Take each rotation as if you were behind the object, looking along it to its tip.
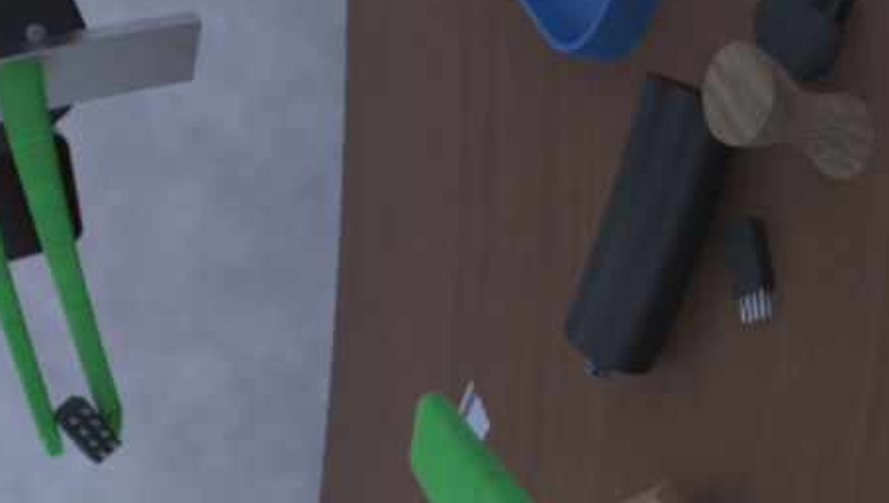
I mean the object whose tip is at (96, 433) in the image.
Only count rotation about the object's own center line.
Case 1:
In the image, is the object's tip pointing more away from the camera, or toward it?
Toward
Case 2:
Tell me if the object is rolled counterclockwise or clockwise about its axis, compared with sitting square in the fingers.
Clockwise
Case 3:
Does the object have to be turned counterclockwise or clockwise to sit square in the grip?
Counterclockwise
